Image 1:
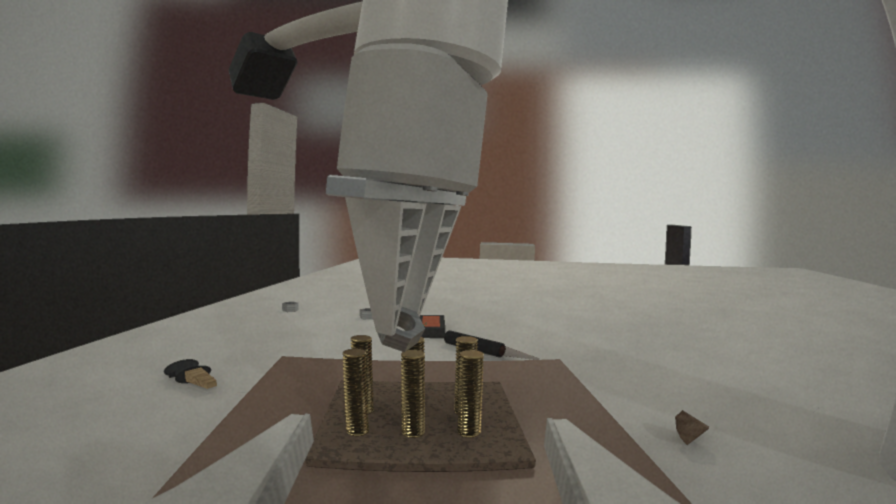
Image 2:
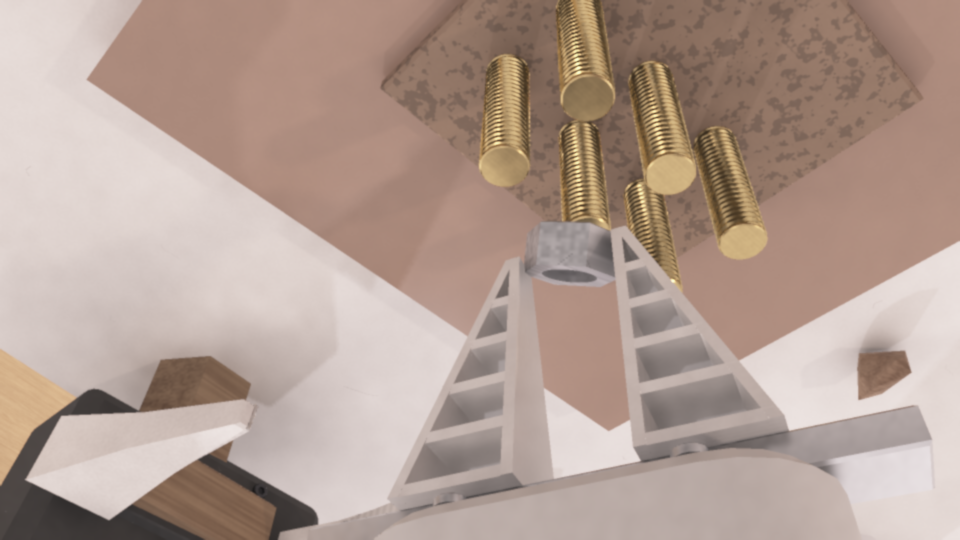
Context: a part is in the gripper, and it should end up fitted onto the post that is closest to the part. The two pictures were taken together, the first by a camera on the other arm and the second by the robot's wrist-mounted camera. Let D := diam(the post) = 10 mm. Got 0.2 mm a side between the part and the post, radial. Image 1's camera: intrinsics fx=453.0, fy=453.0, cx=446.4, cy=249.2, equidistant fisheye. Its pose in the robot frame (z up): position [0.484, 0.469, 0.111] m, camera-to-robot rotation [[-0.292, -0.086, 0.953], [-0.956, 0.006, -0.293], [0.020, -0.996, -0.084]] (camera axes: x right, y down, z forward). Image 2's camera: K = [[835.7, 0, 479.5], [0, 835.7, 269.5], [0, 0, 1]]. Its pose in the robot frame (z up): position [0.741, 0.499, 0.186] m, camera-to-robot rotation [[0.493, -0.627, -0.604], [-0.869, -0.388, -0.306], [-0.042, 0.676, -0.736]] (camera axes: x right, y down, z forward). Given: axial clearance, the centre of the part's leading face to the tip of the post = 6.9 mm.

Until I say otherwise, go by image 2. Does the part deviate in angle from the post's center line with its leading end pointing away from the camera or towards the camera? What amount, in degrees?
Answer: towards, 34 degrees
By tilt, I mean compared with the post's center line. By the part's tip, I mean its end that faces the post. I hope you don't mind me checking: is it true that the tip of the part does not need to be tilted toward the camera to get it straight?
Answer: Yes
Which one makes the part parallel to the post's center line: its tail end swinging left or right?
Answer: right
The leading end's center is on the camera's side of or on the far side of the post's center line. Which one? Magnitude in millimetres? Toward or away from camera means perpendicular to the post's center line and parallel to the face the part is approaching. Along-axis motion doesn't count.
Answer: camera's side, 6.5 mm
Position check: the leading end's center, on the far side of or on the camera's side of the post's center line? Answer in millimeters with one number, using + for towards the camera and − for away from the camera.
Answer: 6.5
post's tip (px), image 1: (412, 353)
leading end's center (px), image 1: (396, 335)
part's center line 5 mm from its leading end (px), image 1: (400, 326)
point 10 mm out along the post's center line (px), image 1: (413, 329)
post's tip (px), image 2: (587, 235)
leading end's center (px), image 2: (573, 233)
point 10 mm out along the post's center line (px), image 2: (589, 268)
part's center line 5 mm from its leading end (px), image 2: (571, 258)
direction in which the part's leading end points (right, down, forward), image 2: [0.12, -0.97, 0.22]
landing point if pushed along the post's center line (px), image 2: (572, 211)
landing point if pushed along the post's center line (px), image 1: (396, 351)
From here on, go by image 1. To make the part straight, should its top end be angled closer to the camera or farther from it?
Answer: It should be angled farther from the camera.
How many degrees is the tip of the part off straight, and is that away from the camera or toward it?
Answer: 30°, away from the camera
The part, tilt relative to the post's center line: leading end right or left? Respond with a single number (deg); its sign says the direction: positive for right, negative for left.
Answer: -18
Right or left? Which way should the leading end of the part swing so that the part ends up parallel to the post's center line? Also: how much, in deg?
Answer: right, 18 degrees
